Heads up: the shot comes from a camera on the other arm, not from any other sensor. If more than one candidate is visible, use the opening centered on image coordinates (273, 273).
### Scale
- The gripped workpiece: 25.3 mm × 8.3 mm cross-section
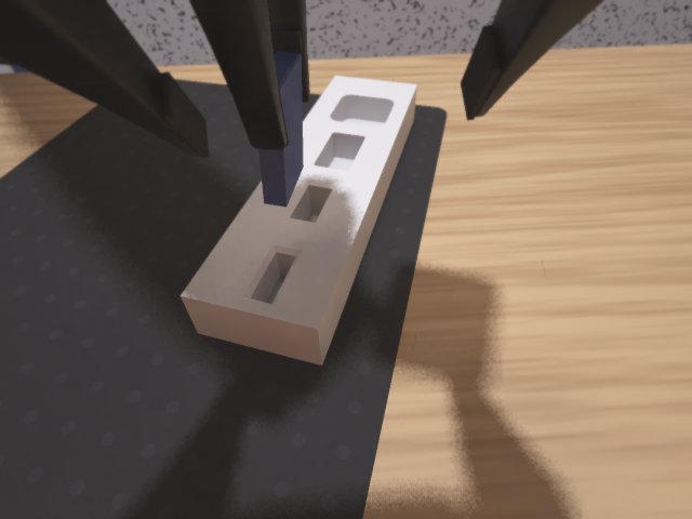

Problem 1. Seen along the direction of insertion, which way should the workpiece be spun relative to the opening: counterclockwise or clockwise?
It should be spun clockwise.

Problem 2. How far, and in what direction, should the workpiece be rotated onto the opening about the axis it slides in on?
7 degrees clockwise

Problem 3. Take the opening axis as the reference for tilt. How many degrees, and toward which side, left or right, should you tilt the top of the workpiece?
4 degrees, left

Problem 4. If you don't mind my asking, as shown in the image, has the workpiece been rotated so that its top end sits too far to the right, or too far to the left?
Its top end sits 4° too far to the right.

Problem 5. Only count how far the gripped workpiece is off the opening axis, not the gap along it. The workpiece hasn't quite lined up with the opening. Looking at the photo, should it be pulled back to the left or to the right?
It should be pulled back to the left.

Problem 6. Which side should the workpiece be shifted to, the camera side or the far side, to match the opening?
The camera side, 12.9 mm.

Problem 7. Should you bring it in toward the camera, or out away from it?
In toward the camera
